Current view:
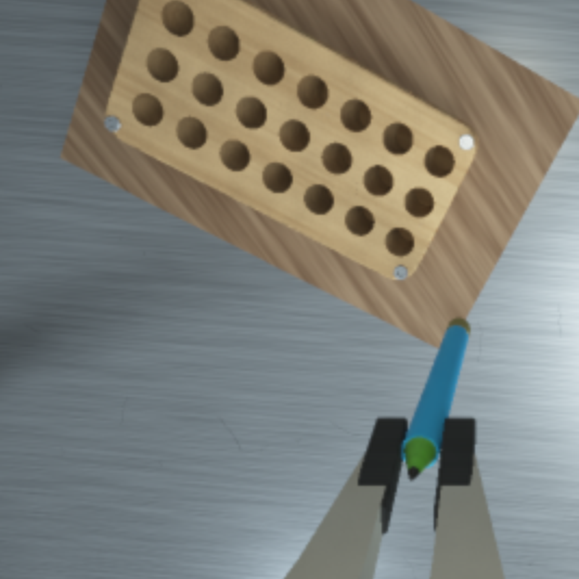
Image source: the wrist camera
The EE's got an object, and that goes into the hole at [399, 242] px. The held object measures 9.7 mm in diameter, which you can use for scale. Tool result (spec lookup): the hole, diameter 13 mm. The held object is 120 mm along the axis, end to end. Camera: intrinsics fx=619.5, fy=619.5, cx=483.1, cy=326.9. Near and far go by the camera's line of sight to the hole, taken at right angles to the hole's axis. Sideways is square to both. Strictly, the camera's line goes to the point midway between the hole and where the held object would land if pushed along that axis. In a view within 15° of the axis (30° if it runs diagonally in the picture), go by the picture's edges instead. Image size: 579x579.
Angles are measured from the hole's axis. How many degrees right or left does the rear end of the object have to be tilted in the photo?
2° right.
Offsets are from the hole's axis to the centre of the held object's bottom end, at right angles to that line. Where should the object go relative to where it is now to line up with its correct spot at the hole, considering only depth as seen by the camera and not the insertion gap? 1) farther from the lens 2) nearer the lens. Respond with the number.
2
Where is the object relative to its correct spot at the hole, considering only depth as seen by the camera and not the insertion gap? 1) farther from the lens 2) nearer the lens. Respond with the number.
1
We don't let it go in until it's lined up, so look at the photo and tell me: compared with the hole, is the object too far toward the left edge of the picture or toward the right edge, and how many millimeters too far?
Toward the right edge, 38 mm
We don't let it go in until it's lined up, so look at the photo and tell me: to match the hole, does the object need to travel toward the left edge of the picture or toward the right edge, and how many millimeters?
Toward the left edge, 38 mm
